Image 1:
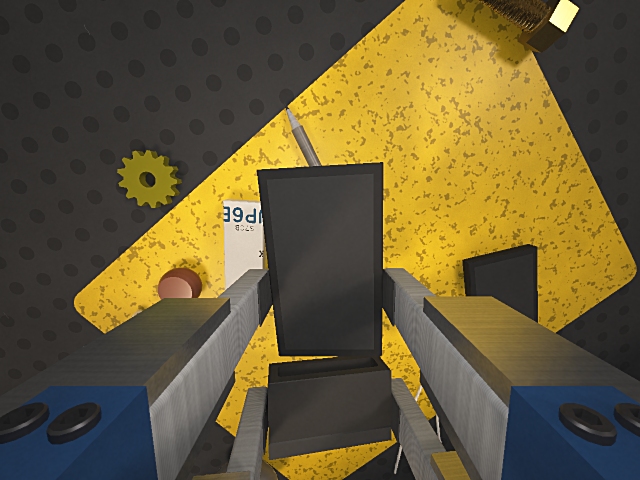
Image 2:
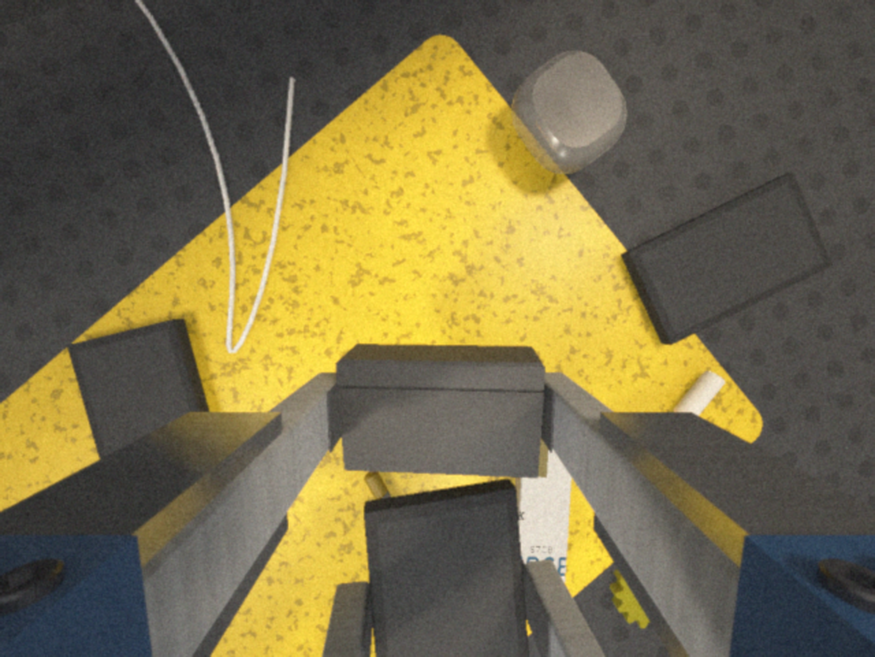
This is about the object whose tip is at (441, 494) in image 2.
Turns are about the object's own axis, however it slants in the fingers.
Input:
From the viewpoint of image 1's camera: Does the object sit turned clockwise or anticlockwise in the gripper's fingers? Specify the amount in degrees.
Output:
clockwise, 3°
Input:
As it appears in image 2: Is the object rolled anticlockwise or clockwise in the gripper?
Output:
anticlockwise
